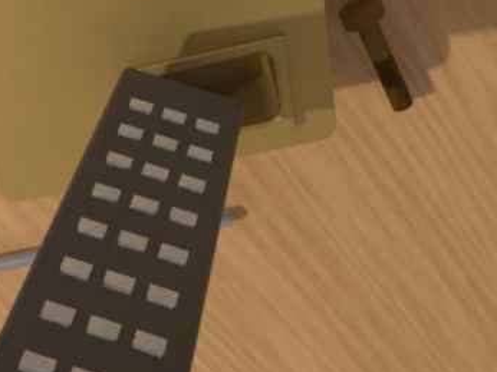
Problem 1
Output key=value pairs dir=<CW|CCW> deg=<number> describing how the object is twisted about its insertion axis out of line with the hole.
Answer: dir=CW deg=27
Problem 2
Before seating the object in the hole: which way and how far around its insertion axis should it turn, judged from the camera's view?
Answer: counterclockwise 27°
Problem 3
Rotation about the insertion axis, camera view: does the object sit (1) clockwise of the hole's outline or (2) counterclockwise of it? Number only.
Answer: 1
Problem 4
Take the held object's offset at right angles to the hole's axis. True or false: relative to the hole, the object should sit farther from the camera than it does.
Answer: True
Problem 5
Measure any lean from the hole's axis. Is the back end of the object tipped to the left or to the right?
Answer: left
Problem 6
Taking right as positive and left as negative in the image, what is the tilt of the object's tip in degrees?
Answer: 11°
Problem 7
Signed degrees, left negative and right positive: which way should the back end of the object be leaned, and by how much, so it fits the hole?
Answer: +11°
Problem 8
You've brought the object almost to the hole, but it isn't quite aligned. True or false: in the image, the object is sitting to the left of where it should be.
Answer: True
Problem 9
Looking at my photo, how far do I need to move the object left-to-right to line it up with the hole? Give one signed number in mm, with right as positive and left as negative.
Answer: +9 mm
